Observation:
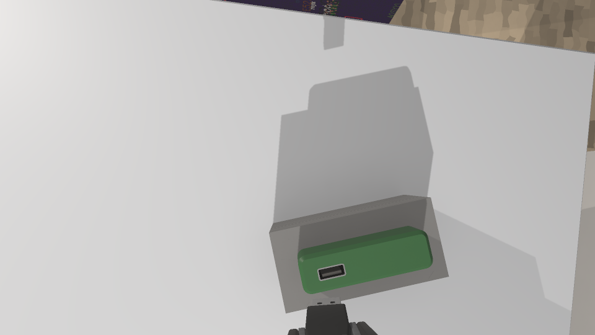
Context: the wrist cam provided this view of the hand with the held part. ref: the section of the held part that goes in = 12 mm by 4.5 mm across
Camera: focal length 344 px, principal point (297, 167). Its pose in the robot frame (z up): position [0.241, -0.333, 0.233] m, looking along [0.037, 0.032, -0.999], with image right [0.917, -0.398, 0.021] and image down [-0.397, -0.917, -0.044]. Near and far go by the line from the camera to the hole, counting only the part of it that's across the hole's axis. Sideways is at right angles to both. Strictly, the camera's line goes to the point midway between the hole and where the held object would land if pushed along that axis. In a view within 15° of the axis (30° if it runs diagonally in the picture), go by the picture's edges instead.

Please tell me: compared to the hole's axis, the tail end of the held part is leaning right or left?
left

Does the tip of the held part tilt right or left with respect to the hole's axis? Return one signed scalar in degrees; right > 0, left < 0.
5

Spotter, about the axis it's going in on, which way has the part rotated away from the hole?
Clockwise

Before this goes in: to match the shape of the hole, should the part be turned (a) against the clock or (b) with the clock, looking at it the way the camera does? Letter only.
a

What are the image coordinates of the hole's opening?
(331, 272)

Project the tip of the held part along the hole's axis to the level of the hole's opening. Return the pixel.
(321, 286)

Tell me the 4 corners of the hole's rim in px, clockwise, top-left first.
(318, 270), (342, 264), (345, 274), (320, 279)

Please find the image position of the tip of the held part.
(326, 303)

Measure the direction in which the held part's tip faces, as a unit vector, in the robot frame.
[0.09, -0.01, -1.00]

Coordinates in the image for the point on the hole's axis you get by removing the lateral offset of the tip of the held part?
(338, 286)

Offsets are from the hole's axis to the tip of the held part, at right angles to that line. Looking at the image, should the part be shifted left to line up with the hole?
No

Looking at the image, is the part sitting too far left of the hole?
Yes

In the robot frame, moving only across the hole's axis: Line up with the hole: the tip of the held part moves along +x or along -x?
+x

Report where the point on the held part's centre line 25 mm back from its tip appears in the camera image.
(327, 329)

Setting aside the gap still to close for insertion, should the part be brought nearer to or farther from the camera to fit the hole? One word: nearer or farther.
nearer

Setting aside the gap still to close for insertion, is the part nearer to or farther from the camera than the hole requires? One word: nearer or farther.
farther

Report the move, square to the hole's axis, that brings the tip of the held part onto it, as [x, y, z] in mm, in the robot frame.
[7.4, 4.5, 0.0]
